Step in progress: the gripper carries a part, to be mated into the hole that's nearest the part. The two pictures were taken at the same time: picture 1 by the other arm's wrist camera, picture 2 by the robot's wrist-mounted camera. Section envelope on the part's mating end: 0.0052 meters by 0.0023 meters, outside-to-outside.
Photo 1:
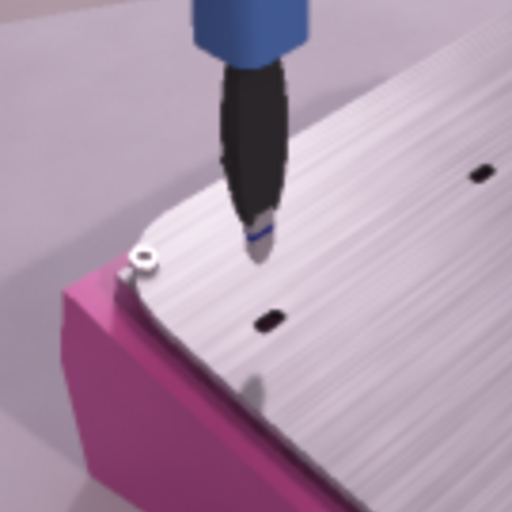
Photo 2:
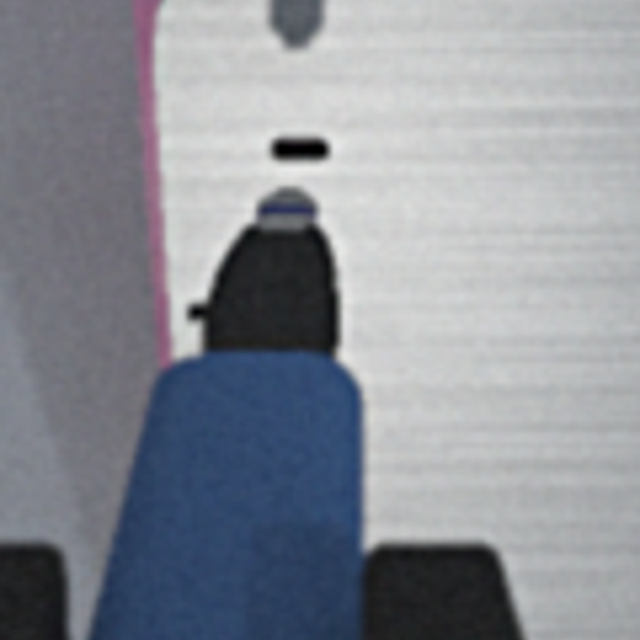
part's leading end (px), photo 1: (261, 261)
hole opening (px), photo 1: (269, 321)
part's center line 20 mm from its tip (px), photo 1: (255, 144)
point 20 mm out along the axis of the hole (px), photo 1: (288, 227)
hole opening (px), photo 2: (300, 149)
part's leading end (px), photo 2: (289, 192)
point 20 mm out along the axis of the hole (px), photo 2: (292, 298)
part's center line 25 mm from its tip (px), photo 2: (270, 346)
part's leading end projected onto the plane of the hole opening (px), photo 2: (293, 120)
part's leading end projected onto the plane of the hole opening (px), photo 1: (252, 309)
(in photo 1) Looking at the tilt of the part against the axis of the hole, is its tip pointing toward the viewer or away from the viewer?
toward
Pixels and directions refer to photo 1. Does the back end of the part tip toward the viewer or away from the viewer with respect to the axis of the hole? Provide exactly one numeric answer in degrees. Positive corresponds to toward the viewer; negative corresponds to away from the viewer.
-7
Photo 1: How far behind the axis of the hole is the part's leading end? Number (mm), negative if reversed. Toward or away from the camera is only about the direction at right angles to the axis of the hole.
1.5
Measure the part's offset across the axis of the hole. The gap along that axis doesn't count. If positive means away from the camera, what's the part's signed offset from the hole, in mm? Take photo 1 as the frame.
+1.5 mm
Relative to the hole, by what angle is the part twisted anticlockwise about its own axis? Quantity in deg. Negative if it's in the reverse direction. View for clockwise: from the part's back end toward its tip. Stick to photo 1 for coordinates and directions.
0
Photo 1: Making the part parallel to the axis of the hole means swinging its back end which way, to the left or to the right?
right
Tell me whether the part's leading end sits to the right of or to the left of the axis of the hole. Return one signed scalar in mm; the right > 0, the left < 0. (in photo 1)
-2.9
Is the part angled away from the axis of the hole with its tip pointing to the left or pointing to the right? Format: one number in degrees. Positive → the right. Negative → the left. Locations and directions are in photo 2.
2
